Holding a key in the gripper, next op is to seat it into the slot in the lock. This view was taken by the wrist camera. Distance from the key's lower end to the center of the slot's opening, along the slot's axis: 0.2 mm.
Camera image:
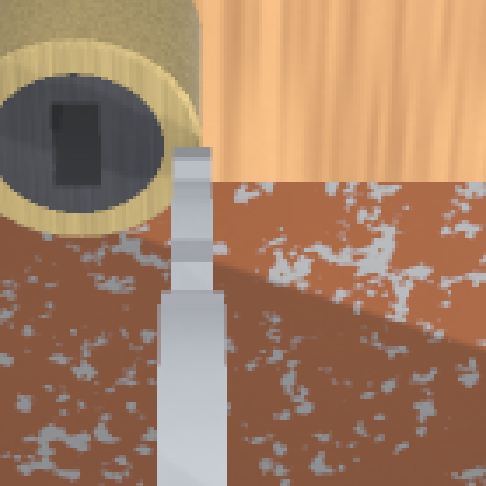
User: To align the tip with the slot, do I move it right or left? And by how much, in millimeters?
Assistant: 8.5 mm left

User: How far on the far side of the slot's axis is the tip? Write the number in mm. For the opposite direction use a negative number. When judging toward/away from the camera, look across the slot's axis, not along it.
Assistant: 0.5

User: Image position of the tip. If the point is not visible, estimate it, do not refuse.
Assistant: (192, 157)

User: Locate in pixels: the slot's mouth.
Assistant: (76, 145)

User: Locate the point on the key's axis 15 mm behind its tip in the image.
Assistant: (192, 306)

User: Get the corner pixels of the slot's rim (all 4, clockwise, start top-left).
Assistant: (50, 103), (99, 103), (102, 185), (54, 185)

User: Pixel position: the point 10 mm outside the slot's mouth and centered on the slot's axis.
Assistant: (67, 240)

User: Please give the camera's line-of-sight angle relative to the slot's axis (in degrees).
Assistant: 39

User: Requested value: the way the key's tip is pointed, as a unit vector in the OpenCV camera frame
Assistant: [0.00, -0.47, 0.88]

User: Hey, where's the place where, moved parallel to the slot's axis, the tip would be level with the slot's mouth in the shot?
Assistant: (192, 155)
